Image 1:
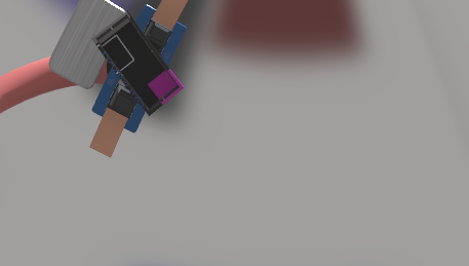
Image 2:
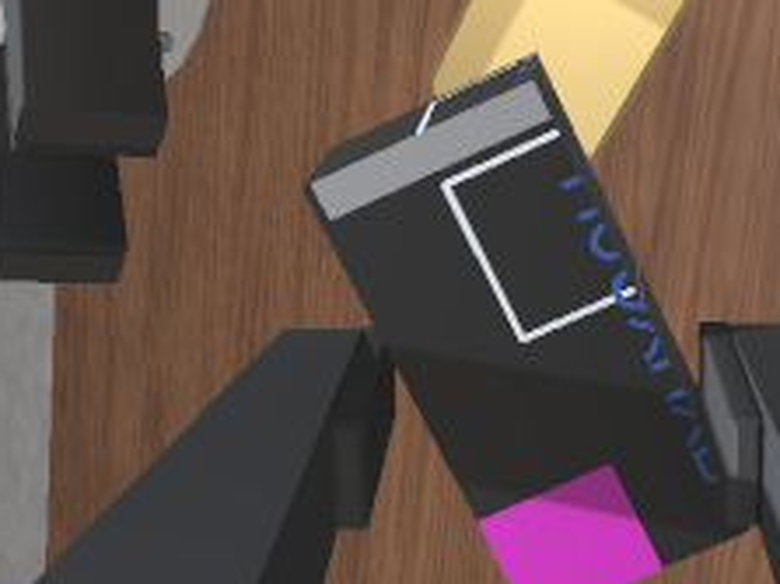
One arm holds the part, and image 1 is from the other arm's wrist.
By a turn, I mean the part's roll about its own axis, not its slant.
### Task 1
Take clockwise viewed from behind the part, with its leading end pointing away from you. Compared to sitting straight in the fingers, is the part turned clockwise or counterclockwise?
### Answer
Counterclockwise

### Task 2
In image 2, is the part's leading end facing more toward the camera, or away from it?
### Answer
Away

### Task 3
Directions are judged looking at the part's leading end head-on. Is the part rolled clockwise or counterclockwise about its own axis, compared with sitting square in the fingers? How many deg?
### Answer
Clockwise, 24.9 degrees

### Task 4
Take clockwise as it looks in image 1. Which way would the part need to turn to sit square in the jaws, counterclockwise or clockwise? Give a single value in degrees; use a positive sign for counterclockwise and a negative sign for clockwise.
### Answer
24.9

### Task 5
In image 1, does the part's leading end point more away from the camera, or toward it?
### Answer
Toward

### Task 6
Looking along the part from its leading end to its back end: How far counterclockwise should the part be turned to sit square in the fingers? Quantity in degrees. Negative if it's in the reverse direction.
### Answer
24.9
